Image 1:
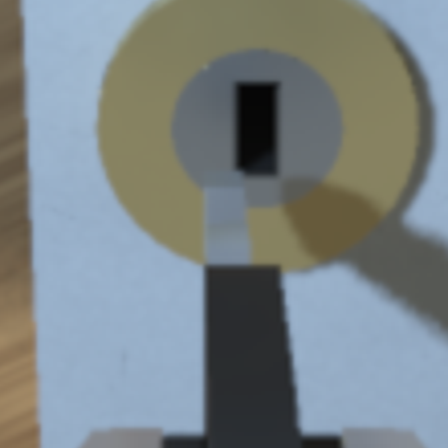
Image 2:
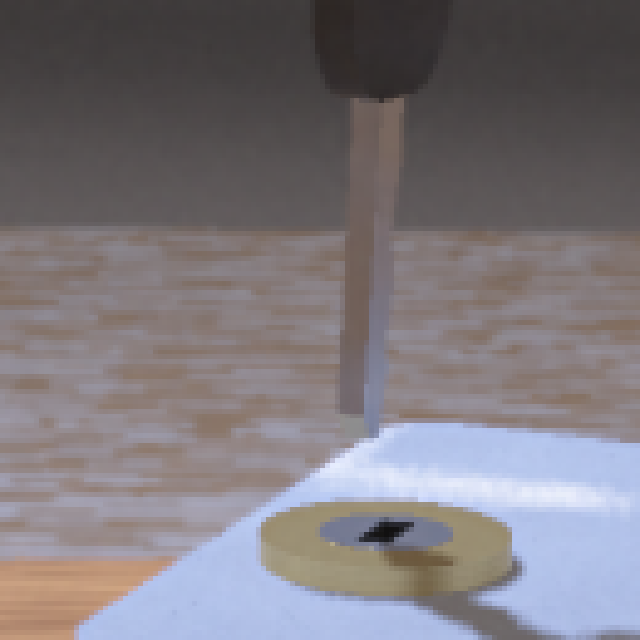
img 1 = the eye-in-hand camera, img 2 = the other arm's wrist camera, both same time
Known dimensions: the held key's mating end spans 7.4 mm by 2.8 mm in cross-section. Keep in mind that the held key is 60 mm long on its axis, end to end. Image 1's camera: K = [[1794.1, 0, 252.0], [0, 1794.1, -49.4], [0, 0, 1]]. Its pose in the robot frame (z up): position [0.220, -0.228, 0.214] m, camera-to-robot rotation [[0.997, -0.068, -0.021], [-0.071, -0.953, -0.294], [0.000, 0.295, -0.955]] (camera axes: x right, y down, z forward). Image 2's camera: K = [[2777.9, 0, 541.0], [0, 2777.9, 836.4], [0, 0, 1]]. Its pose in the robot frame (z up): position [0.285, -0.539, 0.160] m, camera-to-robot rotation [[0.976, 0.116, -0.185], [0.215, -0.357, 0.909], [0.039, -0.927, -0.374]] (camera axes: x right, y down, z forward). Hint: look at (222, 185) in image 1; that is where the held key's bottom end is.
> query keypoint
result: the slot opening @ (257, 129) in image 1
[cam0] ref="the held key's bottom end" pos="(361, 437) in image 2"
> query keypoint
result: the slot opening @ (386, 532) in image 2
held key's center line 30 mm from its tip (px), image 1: (236, 406)
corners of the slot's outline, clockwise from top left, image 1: (234, 81), (280, 81), (279, 177), (235, 177)
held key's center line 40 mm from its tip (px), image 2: (385, 12)
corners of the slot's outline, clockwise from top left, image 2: (355, 540), (383, 520), (416, 524), (389, 544)
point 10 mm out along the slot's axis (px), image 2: (387, 432)
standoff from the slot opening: 9.3 mm
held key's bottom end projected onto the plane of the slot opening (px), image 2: (360, 530)
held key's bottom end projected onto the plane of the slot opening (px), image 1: (224, 134)

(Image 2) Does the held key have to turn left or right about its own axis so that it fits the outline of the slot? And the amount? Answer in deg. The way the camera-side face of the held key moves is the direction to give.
0.0 degrees

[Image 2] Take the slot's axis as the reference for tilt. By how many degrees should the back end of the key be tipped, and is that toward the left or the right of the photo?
2.4°, toward the left.
